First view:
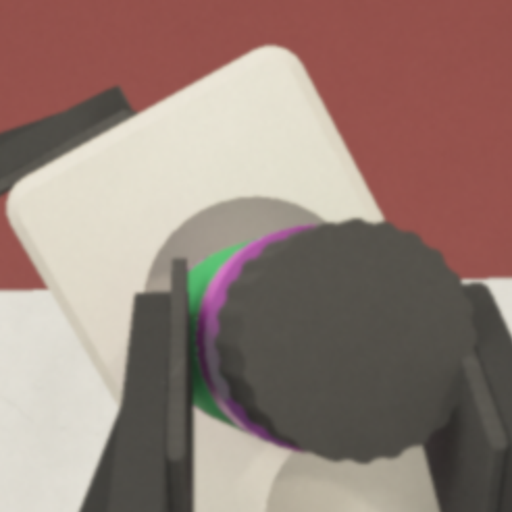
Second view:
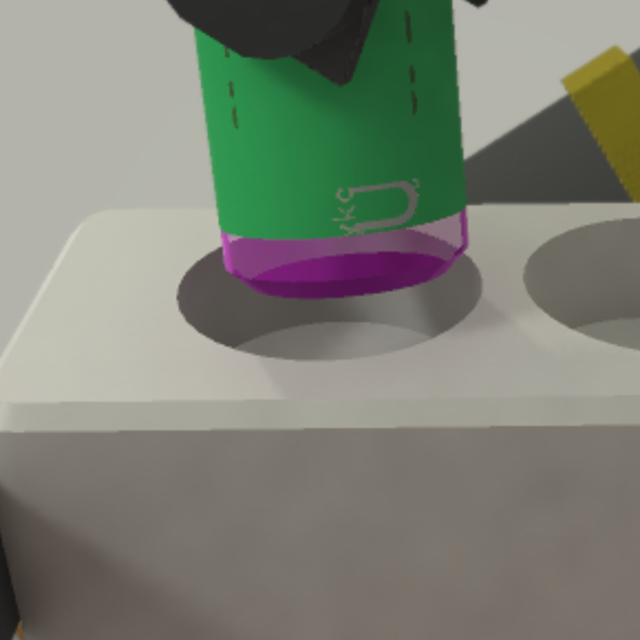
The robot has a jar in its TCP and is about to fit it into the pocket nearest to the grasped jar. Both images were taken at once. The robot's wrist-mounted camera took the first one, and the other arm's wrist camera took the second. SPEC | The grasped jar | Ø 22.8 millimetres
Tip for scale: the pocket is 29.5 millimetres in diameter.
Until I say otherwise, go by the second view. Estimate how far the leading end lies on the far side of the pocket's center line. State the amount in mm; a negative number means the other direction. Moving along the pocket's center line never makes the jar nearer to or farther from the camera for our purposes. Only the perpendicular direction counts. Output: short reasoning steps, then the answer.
Leading end at [349, 273], pocket at [330, 283]
Gap along the axis ≈ 2.5 mm
Pushed straight in, it lands at [350, 297]
Its miss has a component of 14.4 px closer to the camera
Scale that way ≈ 4.77 px/mm
Offset = 14.4 / 4.77 = 3.0 mm
So: -3.0

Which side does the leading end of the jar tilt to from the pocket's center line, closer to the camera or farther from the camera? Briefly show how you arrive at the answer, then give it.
If it were straight, the jar would be seen about 64° from end-on
It's seen about 78° from end-on
Its tail end leans 78 - 64 = 14° farther from the camera, so its leading end points closer to the camera
So: closer
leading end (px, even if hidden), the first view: [244, 335]
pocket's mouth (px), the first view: [255, 308]
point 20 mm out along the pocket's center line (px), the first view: [261, 336]
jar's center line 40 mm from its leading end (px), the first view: [329, 339]
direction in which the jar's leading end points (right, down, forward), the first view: [-0.21, 0.02, 0.98]
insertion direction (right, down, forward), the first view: [-0.03, -0.15, 0.99]
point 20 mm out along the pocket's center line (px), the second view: [319, 82]
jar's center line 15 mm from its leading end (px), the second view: [333, 112]
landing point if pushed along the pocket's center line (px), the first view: [243, 332]
